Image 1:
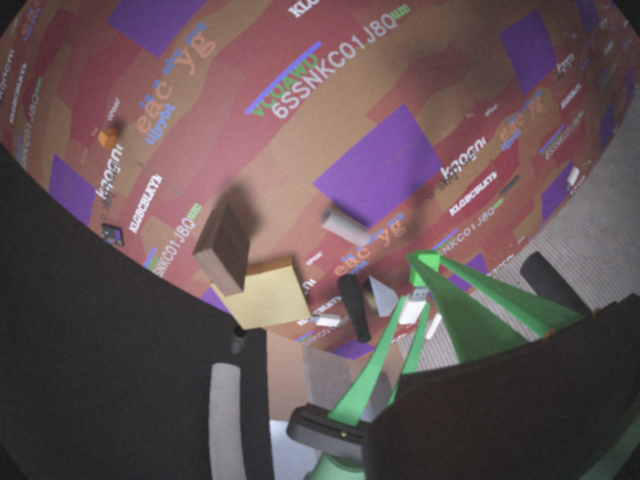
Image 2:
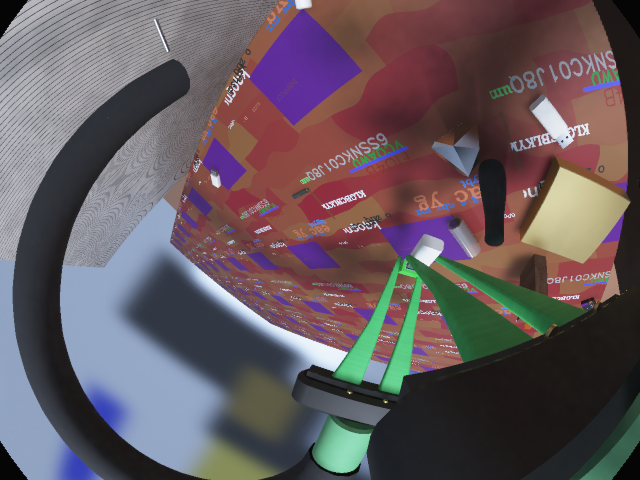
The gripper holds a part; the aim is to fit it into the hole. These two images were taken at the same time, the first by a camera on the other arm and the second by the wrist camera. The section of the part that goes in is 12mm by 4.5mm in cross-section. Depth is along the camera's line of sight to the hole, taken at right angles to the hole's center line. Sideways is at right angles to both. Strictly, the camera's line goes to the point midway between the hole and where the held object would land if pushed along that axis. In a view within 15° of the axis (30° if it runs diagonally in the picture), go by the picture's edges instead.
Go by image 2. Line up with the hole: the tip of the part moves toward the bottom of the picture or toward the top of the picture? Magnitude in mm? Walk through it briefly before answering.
Tip at (414, 266), hole at (413, 267)
Gap along the axis ≈ 3.5 mm
Pushed straight in, it lands at (413, 267)
Its miss has a component of 0.0 px toward the bottom of the picture
Scale that way ≈ 1.22 px/mm
Offset = 0.0 / 1.22 = 0.0 mm
So: 0.0 mm
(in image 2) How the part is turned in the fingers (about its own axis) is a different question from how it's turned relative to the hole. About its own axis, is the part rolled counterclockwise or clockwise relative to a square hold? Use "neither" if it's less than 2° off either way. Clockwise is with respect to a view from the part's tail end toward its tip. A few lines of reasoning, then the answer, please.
Across its tip, its midline runs from (407, 264) to (420, 269)
Square in the fingers, that would run from (407, 267) to (420, 266)
So it's rolled about 24° clockwise
So: clockwise
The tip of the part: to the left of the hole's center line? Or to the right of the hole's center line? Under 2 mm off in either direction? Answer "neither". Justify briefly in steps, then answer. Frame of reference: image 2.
Tip at (414, 266), hole at (413, 267)
Gap along the axis ≈ 3.5 mm
Pushed straight in, it lands at (413, 267)
Its miss has a component of 0.1 px left
Scale that way ≈ 1.16 px/mm
Offset = 0.1 / 1.16 = 0.1 mm
So: neither
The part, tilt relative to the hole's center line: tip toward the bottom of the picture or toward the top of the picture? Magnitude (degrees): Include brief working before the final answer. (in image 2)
Tip at (414, 266)
30 mm back along its center line: (428, 249)
If it were straight, that would be at (423, 262)
The difference has a component of 13.3 px toward the top of the picture
At about 1.44 px/mm, that's 13.3 / 1.44 = 9.2 mm
Its tail end leans asin(9.2 / 30) = 18° that way, so its tip points toward the bottom of the picture
So: 18° down
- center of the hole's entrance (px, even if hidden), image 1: (422, 282)
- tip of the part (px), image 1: (421, 286)
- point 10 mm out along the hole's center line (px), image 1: (420, 294)
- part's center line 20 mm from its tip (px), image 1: (413, 304)
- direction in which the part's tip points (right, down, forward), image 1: [0.05, -0.83, -0.56]
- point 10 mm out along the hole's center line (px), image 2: (416, 265)
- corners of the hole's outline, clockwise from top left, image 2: (407, 262), (420, 266), (419, 271), (405, 268)
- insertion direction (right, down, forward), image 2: [0.17, 0.21, 0.96]
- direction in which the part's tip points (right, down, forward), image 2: [0.01, 0.51, 0.86]
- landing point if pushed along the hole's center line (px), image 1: (422, 282)
